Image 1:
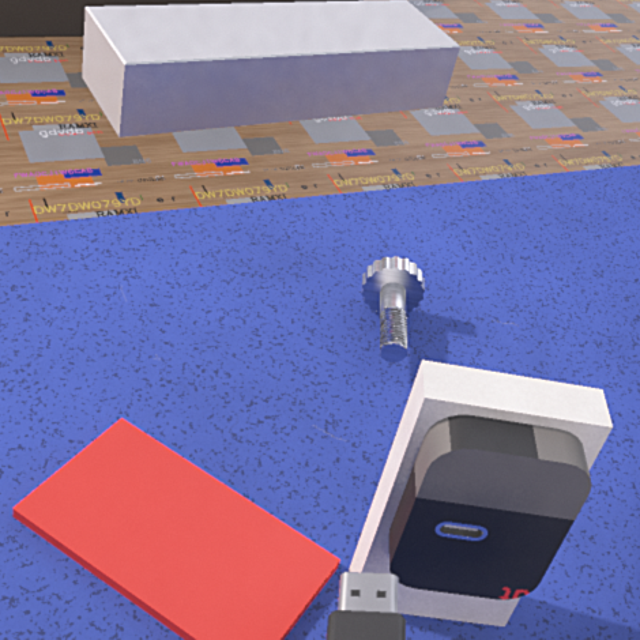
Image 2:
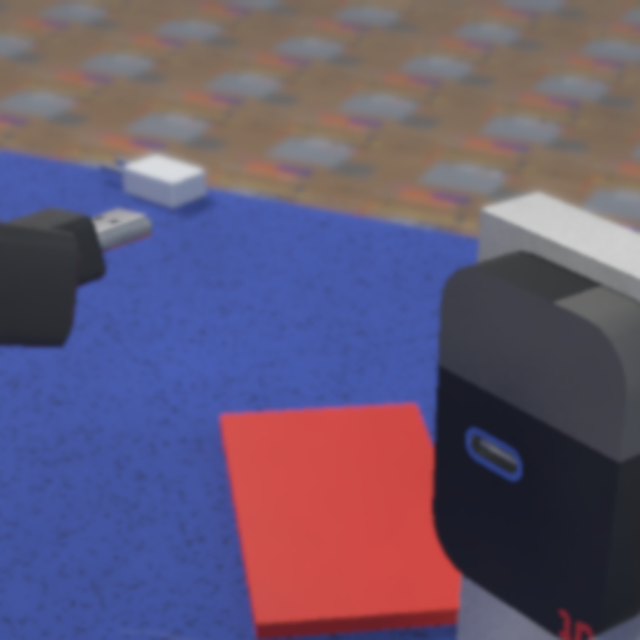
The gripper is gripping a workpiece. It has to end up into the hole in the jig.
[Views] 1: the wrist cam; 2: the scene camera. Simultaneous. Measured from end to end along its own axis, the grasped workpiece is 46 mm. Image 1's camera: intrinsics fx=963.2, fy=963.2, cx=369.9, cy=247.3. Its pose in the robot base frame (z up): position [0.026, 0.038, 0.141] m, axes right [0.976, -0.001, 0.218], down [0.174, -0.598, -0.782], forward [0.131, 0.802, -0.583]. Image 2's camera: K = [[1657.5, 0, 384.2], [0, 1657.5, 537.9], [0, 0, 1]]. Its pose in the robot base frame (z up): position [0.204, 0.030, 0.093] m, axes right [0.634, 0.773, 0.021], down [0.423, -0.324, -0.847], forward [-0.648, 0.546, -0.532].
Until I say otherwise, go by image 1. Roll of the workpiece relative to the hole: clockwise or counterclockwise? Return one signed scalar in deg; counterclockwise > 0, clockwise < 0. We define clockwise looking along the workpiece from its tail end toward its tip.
12
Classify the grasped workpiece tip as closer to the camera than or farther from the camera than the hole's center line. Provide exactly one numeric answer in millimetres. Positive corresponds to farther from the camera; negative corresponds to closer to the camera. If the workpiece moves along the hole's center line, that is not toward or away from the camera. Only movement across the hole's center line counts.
-36
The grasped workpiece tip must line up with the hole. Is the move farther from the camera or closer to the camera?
farther
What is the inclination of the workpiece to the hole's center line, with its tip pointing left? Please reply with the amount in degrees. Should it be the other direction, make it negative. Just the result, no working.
-3
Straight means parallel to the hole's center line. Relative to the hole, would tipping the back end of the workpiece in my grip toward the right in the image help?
Yes
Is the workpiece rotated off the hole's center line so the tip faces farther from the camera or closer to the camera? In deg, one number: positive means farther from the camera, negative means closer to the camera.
-5
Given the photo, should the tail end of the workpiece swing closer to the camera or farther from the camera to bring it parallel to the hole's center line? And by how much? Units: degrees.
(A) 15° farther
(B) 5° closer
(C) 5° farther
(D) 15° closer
B
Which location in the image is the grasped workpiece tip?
(369, 576)
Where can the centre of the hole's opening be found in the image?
(461, 531)
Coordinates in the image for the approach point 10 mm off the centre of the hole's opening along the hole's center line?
(465, 576)
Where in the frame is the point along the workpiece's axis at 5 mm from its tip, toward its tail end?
(367, 609)
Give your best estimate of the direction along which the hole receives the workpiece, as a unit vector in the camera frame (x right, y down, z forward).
[0.00, -0.60, 0.80]
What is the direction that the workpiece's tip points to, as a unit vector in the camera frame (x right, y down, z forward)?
[0.05, -0.66, 0.75]
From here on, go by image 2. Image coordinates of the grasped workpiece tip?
(135, 221)
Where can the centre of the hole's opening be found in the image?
(493, 454)
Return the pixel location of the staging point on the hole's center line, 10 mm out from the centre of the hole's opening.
(431, 478)
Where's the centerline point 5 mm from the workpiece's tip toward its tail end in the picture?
(96, 235)
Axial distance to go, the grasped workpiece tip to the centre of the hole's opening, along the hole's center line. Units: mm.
34 mm
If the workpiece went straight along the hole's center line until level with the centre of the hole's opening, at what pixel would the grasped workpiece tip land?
(370, 161)
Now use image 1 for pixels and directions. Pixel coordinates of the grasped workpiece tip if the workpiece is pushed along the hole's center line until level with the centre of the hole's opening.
(369, 404)
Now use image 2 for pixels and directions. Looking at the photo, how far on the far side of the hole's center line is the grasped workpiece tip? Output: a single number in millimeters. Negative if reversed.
6
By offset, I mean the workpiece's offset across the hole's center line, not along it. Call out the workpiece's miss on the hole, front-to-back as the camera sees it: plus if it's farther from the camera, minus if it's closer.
+6 mm
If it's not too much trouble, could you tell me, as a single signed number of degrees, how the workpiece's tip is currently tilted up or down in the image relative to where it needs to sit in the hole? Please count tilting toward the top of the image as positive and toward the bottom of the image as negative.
+4°
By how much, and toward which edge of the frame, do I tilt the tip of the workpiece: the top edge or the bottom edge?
4° toward the bottom edge
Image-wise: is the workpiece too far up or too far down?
Too far up
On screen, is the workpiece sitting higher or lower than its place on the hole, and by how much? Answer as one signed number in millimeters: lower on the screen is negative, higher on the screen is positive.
+39 mm
